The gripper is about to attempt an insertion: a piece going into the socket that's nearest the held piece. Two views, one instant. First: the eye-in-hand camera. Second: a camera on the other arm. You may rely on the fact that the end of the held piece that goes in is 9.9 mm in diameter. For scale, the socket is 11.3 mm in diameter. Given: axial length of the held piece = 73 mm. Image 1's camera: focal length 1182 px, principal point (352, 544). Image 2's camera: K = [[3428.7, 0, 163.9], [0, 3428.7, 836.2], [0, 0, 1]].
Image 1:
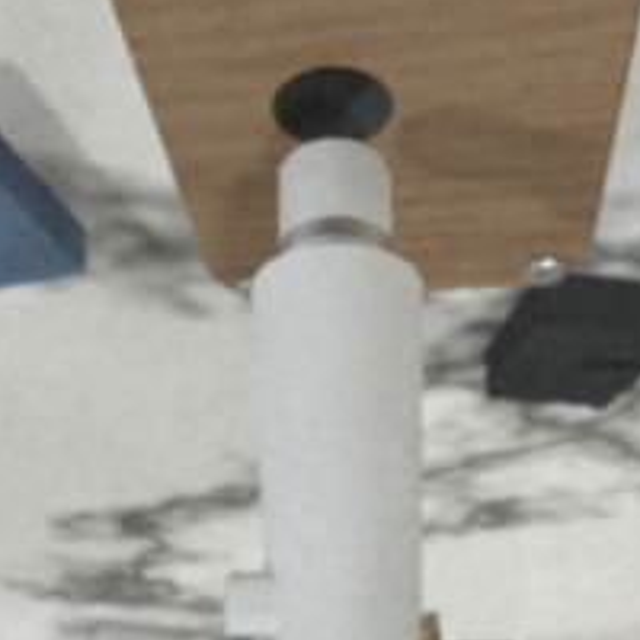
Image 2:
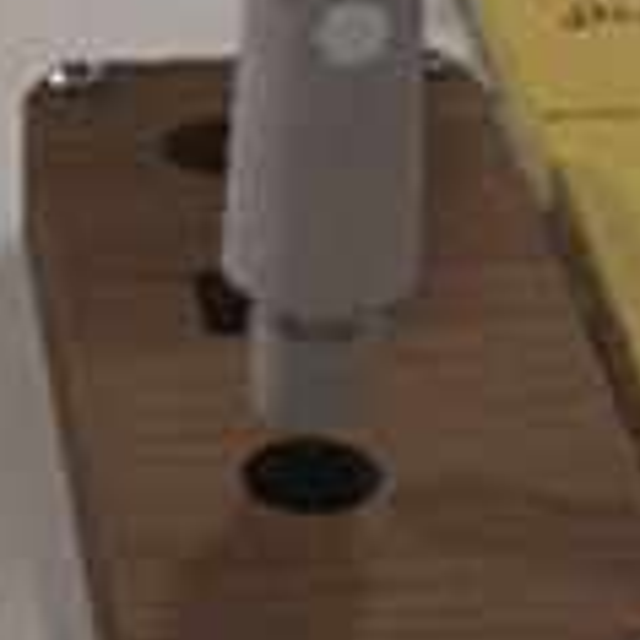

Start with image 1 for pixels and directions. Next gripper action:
It's lined up and straight, so guide it straight in.
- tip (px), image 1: (334, 172)
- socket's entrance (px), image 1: (332, 108)
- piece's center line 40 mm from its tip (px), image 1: (344, 599)
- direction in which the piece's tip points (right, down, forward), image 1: [-0.02, -0.95, 0.32]
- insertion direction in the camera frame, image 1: [-0.02, -0.95, 0.32]
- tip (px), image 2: (314, 400)
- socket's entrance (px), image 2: (311, 475)
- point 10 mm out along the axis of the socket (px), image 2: (316, 366)
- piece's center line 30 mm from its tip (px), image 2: (331, 44)
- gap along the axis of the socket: 6.9 mm
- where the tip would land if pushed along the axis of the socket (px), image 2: (311, 475)
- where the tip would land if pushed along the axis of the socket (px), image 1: (332, 108)
